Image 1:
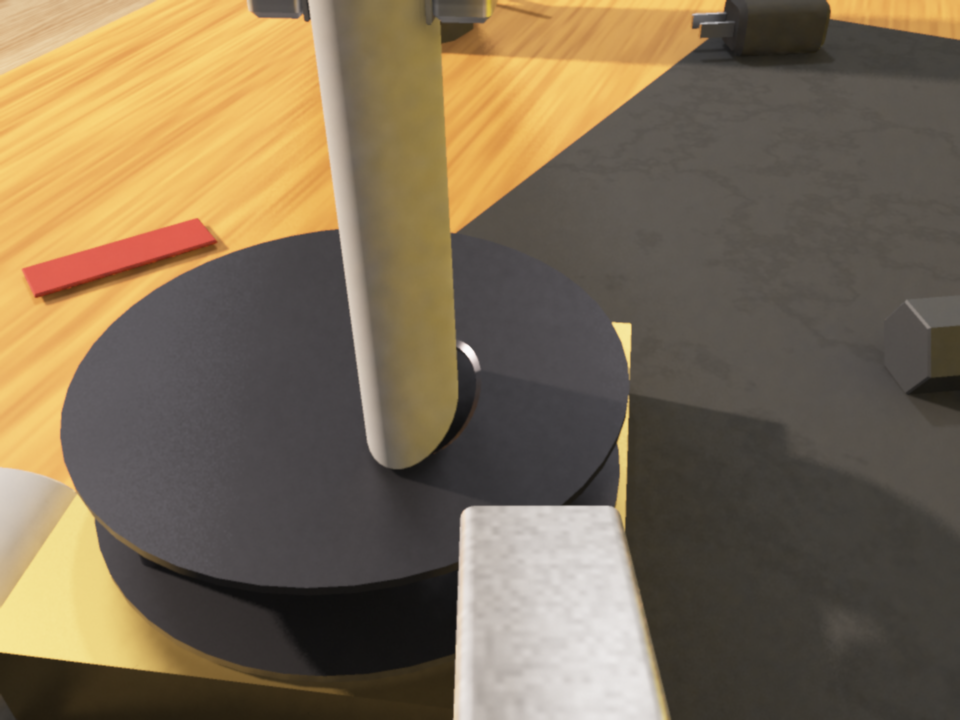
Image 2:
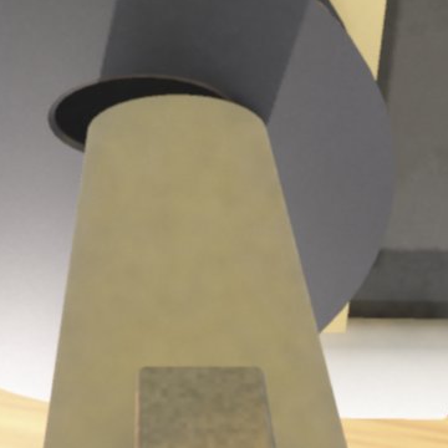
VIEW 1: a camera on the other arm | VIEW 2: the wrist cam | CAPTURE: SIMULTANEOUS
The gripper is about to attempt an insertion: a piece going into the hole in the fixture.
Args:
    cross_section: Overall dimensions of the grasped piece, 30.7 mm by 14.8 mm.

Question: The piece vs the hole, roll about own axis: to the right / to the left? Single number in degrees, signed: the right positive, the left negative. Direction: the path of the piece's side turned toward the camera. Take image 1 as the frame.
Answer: 0
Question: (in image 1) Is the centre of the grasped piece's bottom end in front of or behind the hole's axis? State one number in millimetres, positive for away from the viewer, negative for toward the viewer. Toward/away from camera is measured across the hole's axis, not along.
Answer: -5.1
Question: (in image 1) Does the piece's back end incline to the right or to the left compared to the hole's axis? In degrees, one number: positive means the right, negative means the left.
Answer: 0
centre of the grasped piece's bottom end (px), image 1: (413, 411)
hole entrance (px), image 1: (431, 392)
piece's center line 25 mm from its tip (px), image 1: (403, 291)
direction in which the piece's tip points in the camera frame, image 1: [0.02, 0.79, 0.61]
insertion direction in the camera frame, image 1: [0.02, 0.79, 0.61]
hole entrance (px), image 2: (143, 119)
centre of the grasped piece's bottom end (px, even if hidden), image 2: (176, 130)
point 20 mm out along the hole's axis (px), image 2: (142, 182)
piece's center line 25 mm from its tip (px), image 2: (181, 215)
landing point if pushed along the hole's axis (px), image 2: (176, 129)
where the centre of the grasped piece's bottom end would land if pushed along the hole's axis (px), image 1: (413, 412)
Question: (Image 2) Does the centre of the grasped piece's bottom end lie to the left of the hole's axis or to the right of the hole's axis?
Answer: right
